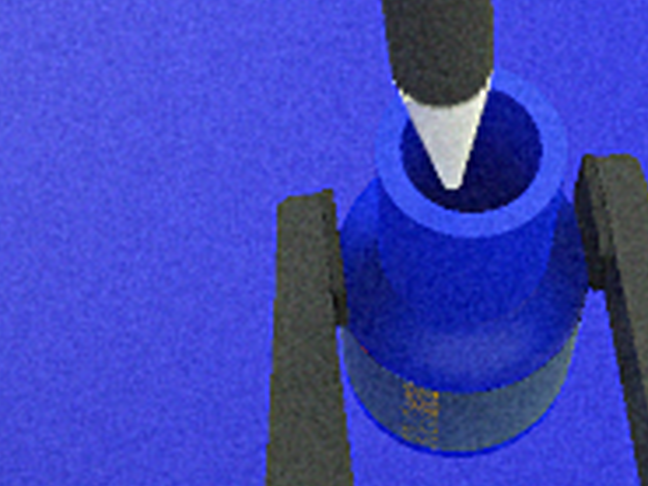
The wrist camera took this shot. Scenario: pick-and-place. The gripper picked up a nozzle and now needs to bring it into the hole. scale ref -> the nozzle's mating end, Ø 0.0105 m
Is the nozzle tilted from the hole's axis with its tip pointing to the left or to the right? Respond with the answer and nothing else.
Right
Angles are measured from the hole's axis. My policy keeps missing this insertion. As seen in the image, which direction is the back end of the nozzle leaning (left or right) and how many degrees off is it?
Left, 3.2 degrees
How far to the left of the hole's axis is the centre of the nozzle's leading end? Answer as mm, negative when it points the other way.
2.1
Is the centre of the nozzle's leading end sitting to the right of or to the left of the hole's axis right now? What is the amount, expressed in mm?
2.1 mm left
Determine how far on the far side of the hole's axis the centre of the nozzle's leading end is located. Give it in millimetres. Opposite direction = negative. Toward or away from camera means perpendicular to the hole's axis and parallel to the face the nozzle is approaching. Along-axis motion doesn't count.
-6.3
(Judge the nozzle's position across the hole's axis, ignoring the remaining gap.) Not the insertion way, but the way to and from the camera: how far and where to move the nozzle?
6.3 mm farther from the camera
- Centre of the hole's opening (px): (471, 147)
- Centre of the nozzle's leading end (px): (451, 180)
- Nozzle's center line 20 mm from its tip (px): (445, 101)
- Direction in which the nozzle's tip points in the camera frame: [0.00, 0.52, 0.86]
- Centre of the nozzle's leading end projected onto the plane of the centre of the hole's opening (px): (450, 194)
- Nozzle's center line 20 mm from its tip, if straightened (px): (455, 101)
